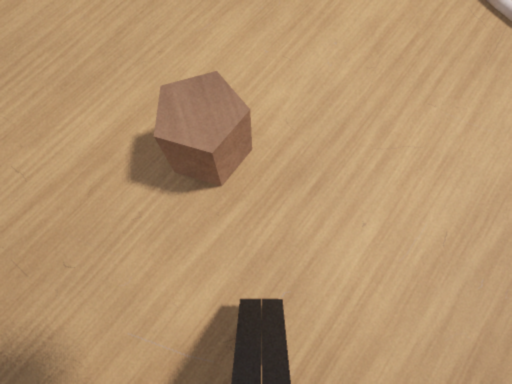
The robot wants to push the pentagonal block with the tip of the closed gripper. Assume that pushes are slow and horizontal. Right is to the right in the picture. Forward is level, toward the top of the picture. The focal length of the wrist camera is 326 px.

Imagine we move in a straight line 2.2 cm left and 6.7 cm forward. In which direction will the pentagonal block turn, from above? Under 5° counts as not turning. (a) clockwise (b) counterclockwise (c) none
c

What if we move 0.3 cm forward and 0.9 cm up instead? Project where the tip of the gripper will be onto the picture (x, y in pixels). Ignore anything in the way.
[262, 305]
